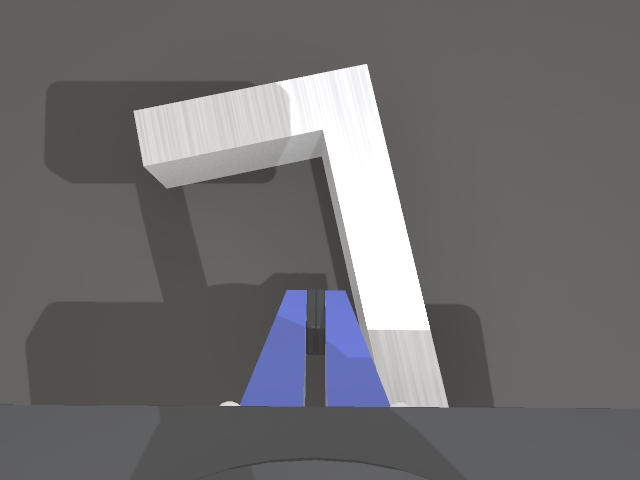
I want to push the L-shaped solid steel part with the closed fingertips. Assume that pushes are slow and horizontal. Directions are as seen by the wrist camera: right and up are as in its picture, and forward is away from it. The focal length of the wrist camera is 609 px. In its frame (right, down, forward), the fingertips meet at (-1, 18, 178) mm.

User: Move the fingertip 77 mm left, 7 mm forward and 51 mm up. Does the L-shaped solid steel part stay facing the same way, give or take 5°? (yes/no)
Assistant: yes
